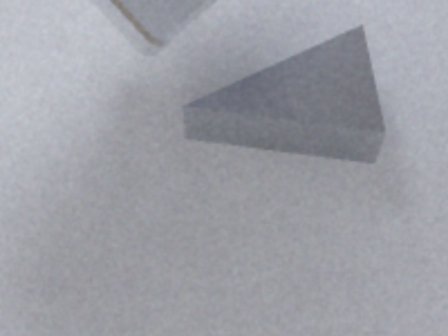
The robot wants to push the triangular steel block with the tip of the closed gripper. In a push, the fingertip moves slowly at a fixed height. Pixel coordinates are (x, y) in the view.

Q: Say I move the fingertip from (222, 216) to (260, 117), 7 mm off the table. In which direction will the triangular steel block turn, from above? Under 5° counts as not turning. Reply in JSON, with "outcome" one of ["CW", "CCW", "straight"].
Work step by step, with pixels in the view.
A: In the view, it goes mostly up.
The center of mass is at (307, 104). Projected to the push's height, it's at (305, 115).
The push's line passes left of the center of mass.
Pushing up, left of the center of mass, turns it clockwise.
Answer: {"outcome": "CW"}
